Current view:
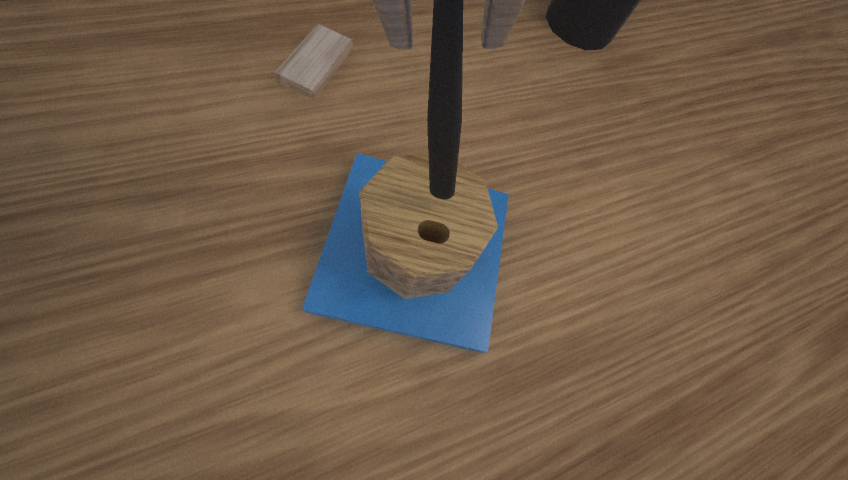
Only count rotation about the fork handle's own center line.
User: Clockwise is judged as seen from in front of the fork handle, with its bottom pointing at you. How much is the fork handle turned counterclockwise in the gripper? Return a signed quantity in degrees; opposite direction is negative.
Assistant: 13
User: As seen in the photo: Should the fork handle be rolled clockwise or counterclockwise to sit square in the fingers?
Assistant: Counterclockwise
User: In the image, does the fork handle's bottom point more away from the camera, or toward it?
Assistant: Away
